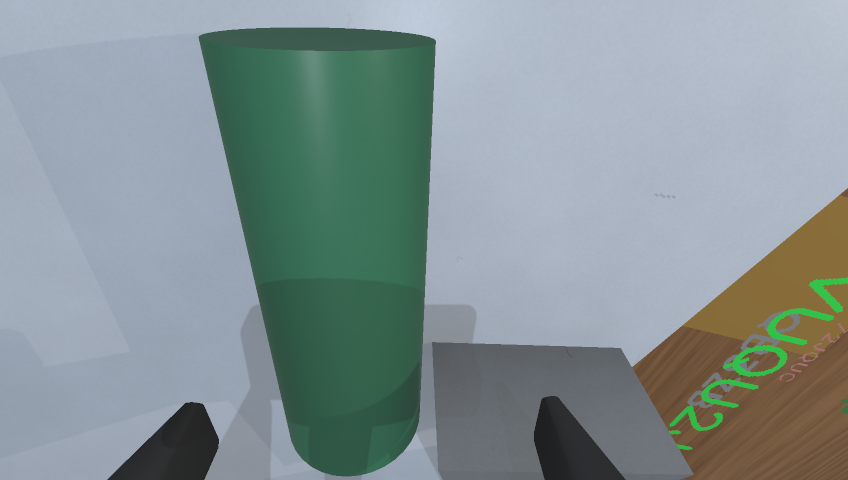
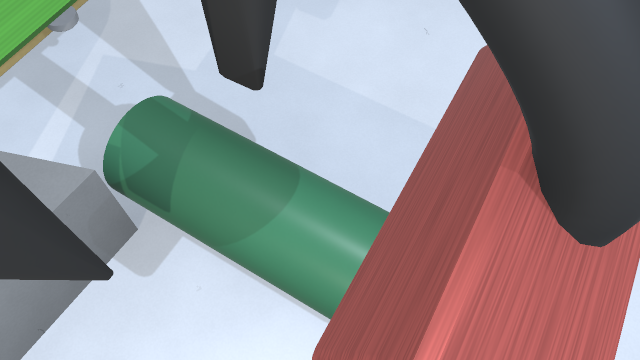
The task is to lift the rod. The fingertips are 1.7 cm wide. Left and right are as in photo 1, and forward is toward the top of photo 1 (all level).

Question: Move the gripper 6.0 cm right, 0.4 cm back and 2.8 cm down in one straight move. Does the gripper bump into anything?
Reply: Yes.
